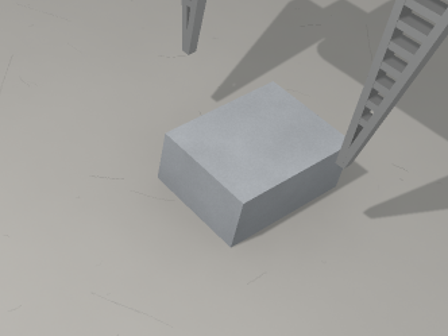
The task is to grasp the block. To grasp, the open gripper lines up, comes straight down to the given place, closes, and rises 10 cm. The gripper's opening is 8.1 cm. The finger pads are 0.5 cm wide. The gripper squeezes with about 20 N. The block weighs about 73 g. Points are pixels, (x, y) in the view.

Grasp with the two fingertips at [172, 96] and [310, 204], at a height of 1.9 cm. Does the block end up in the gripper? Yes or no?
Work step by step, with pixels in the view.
Way in: clear.
The fingers overlap it by 0.8 cm from their tips.
Width at the pads: 4.7 cm
Once gripped, the pads press on it head-on.
Weight: about 73 g
Center of mass: [252, 160], 0.5 cm horizontally from the middle of where it's gripped
The pads can hold that.
Answer: Yes
